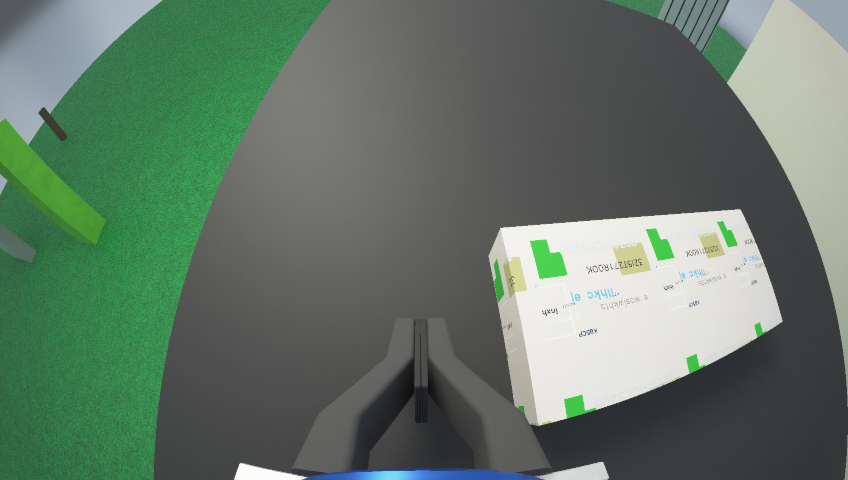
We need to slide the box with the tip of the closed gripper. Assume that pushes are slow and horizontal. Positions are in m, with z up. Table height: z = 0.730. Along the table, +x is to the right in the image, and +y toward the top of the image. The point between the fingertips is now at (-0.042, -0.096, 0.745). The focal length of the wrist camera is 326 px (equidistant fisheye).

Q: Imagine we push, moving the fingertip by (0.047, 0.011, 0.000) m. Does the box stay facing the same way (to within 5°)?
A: Yes

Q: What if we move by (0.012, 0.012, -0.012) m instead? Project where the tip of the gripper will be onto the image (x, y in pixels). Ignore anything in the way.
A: (448, 317)
